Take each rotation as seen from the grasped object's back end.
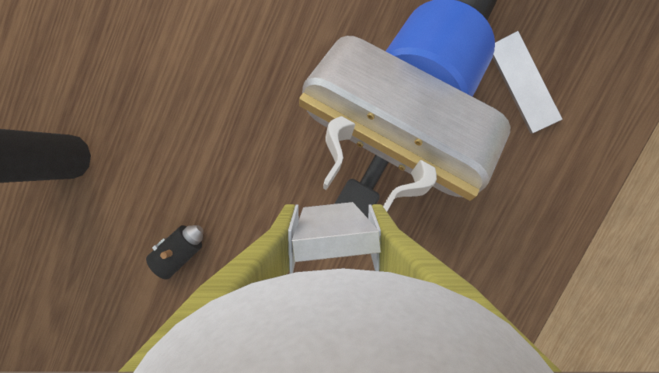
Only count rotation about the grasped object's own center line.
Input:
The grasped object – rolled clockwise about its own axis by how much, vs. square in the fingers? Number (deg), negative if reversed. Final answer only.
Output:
-6
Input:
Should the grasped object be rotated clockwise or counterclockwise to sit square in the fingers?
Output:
Clockwise
